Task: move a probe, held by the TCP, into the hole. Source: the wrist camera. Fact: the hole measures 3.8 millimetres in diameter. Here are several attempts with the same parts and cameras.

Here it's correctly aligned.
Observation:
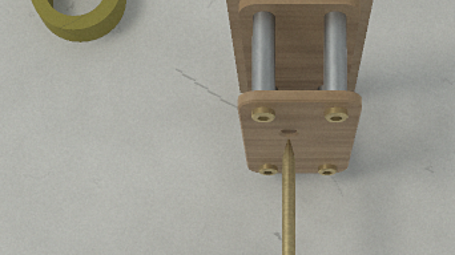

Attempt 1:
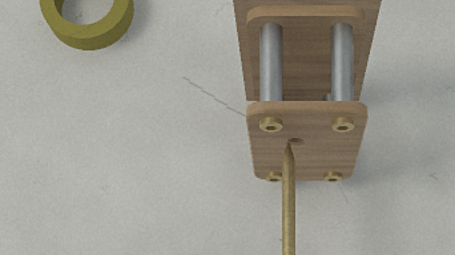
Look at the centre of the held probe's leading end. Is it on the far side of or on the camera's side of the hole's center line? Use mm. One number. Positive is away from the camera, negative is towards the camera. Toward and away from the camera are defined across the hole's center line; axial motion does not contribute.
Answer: -0.7
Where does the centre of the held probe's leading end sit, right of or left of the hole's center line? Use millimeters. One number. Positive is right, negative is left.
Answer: -1.7
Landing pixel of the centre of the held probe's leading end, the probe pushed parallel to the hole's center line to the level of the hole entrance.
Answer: [288, 140]

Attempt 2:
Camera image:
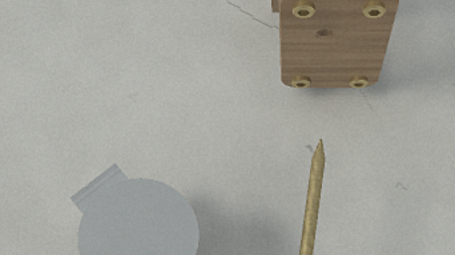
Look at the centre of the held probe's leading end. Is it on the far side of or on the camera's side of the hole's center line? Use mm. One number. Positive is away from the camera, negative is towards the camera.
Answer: -2.9
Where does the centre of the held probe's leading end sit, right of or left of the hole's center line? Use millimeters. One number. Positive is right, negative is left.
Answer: -1.2
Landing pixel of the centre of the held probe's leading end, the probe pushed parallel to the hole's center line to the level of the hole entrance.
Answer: [320, 28]

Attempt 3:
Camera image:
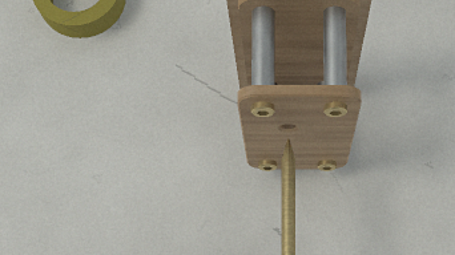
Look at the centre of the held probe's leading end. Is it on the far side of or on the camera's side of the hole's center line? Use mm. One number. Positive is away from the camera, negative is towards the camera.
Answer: 0.0
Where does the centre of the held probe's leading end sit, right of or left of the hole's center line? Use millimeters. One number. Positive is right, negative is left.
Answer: 0.0
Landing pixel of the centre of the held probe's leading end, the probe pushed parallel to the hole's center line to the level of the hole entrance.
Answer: [288, 128]
